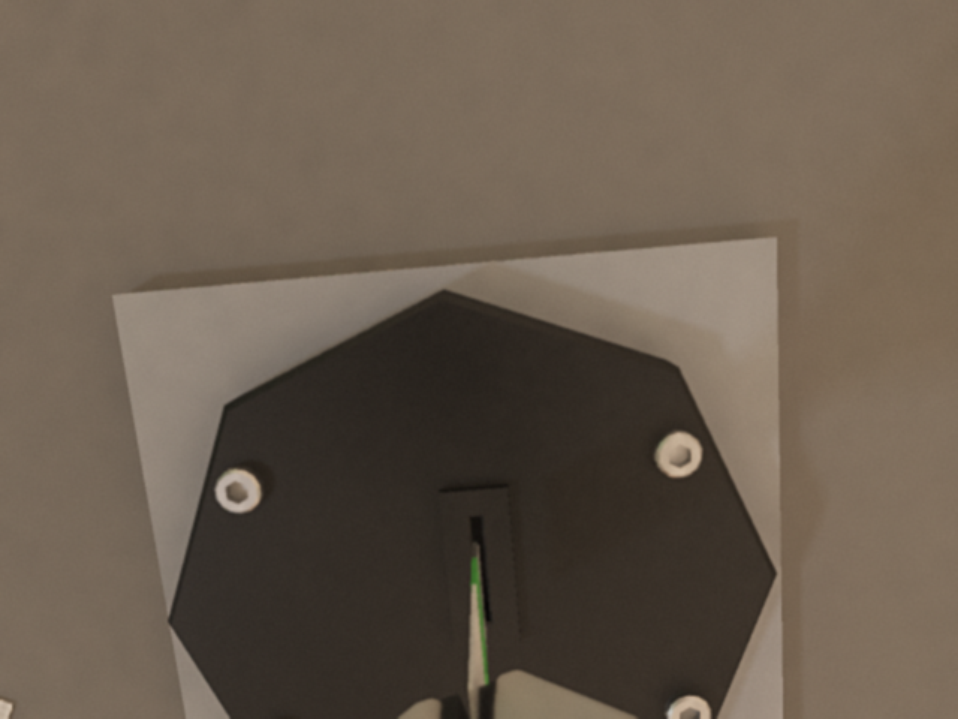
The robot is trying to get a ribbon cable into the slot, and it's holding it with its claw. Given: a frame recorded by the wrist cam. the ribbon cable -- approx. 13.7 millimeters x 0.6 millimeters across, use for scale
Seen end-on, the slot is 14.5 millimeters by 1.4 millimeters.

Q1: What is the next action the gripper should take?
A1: It's lined up and straight, so guide it straight in.
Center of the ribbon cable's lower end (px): (480, 596)
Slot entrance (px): (480, 571)
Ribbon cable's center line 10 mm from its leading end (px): (479, 645)
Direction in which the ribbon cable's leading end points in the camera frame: [0.01, -0.16, 0.99]
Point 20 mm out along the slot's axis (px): (480, 667)
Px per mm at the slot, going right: 7.8
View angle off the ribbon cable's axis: 29 degrees
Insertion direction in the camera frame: [0.00, -0.16, 0.99]
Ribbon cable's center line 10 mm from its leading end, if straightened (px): (480, 645)
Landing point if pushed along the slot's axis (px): (480, 569)
